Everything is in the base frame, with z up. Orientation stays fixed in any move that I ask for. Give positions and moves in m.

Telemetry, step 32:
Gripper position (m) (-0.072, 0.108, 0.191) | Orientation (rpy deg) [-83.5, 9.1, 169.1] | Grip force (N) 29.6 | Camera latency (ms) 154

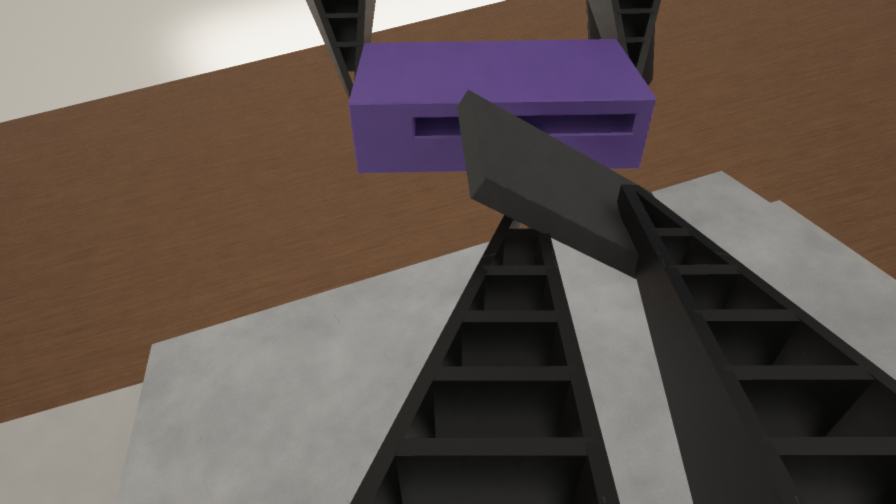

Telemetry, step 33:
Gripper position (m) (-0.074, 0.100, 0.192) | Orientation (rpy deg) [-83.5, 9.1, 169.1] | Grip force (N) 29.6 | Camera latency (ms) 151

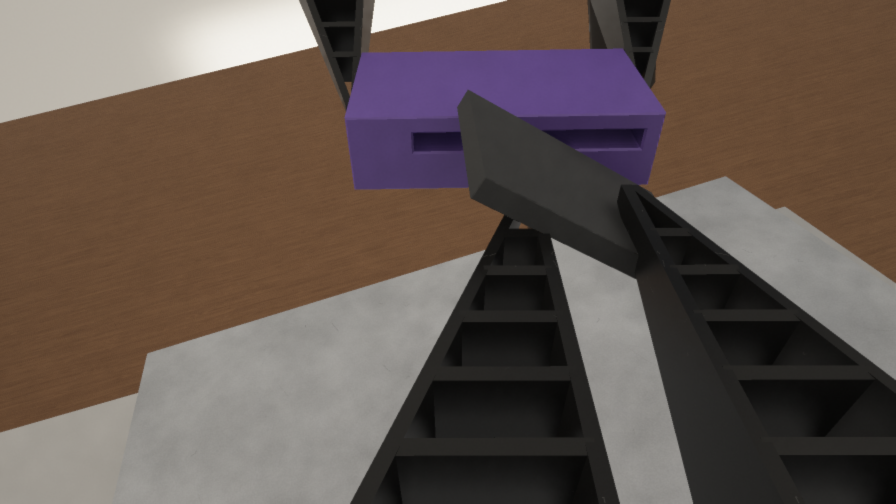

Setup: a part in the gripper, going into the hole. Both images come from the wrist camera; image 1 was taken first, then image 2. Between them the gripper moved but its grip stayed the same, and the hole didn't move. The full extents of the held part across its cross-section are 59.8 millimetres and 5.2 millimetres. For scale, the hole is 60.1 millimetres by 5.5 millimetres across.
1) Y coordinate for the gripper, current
0.100
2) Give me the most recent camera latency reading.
151 ms
